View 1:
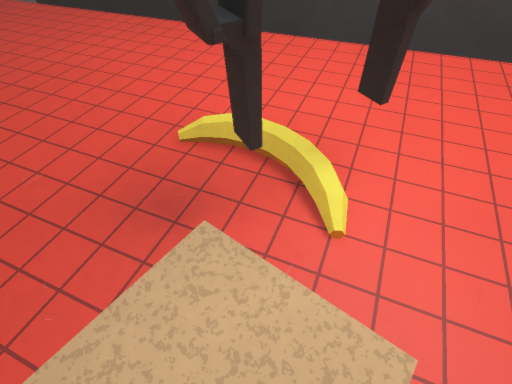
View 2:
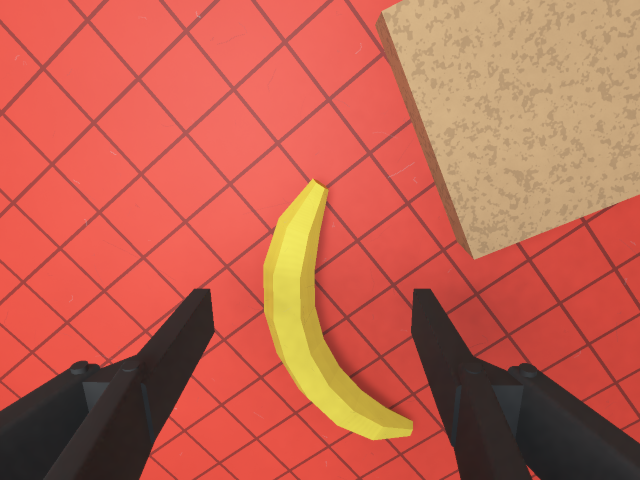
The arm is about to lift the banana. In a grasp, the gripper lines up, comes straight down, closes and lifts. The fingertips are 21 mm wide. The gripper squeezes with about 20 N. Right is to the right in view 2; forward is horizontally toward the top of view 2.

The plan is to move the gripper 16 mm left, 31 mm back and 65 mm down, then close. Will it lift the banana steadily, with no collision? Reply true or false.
true

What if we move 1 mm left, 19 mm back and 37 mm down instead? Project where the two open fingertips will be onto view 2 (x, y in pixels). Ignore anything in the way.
(233, 310) and (395, 310)

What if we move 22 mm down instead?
(225, 289) and (403, 289)

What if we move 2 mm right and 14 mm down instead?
(224, 297) and (410, 297)

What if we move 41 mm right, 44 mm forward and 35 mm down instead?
(310, 194) and (492, 193)

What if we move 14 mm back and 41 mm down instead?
(236, 299) and (396, 299)

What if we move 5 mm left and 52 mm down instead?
(229, 267) and (385, 266)

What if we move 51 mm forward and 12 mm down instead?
(211, 188) and (415, 186)

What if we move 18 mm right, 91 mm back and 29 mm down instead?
(271, 432) and (424, 434)
